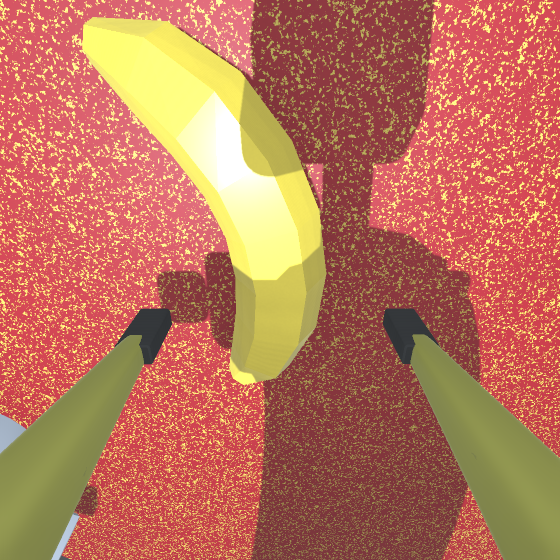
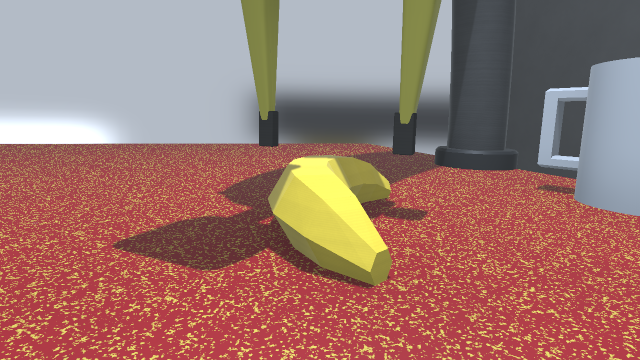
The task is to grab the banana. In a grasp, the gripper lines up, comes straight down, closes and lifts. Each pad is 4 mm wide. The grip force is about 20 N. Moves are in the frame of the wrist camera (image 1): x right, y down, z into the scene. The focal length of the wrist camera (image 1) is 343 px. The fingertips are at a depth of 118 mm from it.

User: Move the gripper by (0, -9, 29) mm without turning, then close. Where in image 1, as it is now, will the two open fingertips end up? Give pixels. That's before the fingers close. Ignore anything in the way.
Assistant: (192, 288) and (362, 288)

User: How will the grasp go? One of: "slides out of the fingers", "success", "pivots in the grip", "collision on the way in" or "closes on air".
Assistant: success
